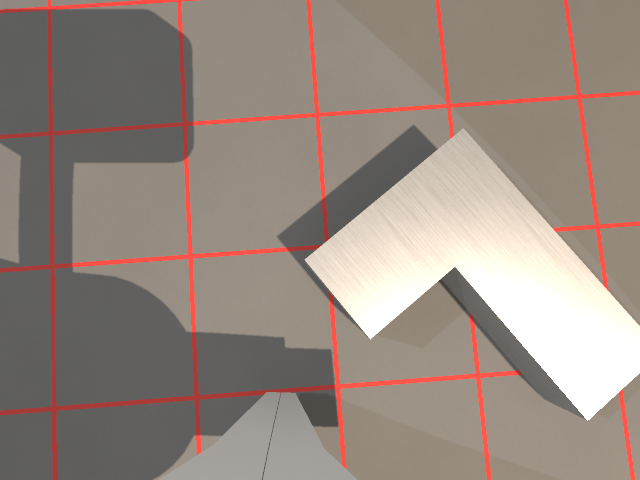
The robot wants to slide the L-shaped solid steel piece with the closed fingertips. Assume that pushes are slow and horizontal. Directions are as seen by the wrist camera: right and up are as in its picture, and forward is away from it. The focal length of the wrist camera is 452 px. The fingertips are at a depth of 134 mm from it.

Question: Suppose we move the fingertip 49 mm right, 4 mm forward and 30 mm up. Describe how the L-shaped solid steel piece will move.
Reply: It slides along with almost no turn.

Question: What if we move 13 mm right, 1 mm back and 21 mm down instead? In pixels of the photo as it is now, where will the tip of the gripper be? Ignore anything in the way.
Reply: (325, 476)

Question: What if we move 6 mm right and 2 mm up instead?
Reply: (301, 396)

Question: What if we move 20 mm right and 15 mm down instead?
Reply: (347, 455)
